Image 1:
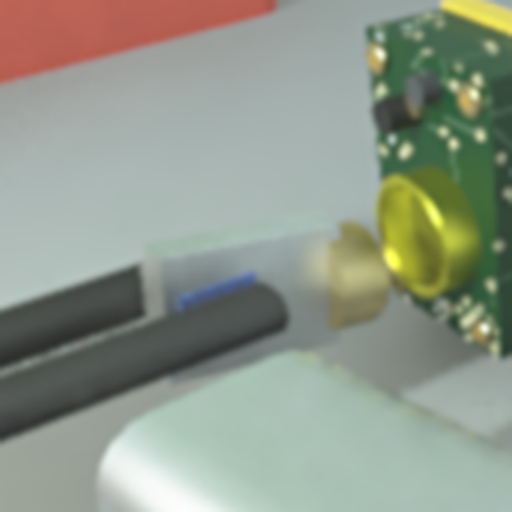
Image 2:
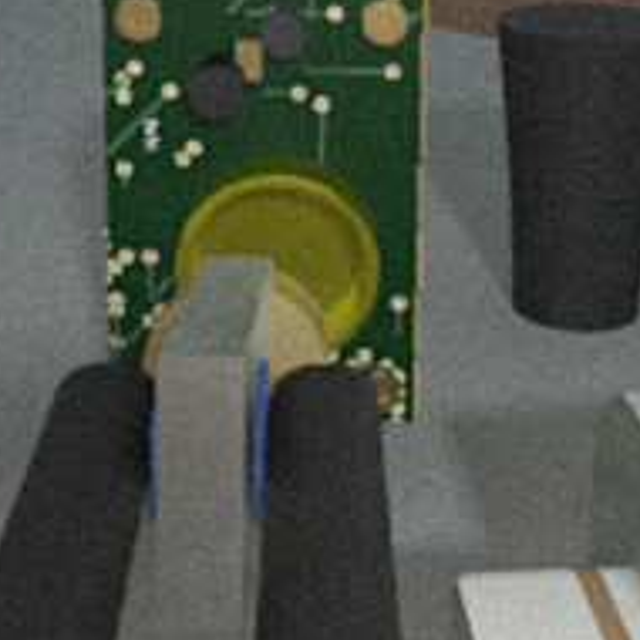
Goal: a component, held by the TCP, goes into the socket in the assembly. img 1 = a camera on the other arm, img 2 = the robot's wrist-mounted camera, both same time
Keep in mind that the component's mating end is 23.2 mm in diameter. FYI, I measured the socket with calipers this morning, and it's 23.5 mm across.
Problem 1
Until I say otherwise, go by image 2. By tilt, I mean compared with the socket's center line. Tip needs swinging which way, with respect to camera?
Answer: Toward the camera.

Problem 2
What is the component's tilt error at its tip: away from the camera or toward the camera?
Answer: The tip is off by 7° away from the camera.

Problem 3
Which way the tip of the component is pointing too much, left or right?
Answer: It points too much to the right.

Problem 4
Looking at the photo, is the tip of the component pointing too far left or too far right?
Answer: It's pointing too far right.

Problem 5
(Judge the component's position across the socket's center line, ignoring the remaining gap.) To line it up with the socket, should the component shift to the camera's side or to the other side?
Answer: the camera's side

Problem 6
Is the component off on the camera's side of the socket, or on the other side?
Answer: the other side

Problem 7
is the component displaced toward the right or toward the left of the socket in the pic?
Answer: toward the left

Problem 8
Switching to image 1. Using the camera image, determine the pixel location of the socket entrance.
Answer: (409, 239)

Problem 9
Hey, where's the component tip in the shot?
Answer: (362, 270)

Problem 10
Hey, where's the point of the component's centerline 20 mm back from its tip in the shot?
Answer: (284, 288)

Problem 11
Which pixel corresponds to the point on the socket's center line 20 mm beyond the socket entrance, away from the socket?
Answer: (334, 265)

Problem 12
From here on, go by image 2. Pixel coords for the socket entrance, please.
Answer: (277, 273)

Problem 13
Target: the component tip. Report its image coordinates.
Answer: (243, 345)

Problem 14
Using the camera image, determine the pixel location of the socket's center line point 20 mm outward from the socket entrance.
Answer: (269, 332)

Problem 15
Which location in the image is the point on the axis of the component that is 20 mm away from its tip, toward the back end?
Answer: (228, 396)

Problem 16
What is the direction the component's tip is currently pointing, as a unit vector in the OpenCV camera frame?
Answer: [0.02, -0.09, 1.00]

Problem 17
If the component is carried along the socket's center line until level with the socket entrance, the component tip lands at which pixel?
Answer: (248, 313)

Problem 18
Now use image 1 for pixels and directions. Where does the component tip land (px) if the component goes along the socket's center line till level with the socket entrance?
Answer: (401, 256)
